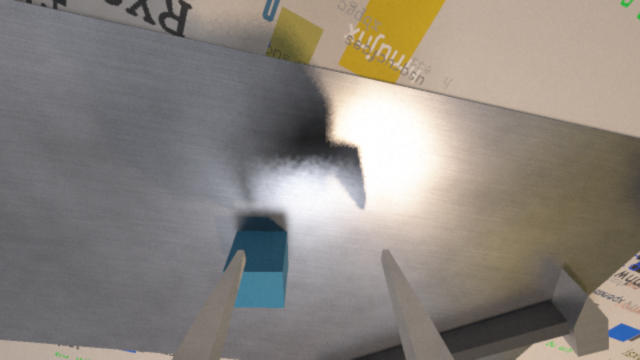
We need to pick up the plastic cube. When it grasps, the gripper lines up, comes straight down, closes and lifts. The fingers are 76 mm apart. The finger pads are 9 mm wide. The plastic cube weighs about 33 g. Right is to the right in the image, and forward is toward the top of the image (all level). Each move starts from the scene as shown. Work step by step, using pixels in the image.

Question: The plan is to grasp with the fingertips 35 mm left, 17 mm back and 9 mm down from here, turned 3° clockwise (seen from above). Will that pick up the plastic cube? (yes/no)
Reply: Open fingertips: (193, 261) and (318, 265)
Their height above the table: 21 mm
Way in: clear.
The fingers overlap it by 12 mm from their tips.
Width at the pads: 32 mm
Once gripped, the pads press on it head-on.
Weight: about 33 g
Center of mass: (259, 268), 10 mm horizontally from the middle of where it's gripped
The pads can hold that.
Answer: yes

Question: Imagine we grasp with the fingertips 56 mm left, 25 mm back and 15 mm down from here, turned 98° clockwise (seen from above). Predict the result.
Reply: Open fingertips: (228, 301) and (226, 220)
Their height above the table: 15 mm
Way in: clear.
The fingers overlap it by 18 mm from their tips.
They only catch its edge, so the first finger pushes it aside.
Answer: A finger catches its edge, and pushes it aside.

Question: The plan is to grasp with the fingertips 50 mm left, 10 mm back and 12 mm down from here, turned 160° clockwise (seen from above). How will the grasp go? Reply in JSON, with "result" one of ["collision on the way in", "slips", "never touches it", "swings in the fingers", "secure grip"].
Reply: Open fingertips: (177, 268) and (289, 237)
Their height above the table: 19 mm
Way in: clear.
The fingers overlap it by 15 mm from their tips.
They meet a corner or a slope.
That's too steep for friction to hold.
Answer: {"result": "slips"}
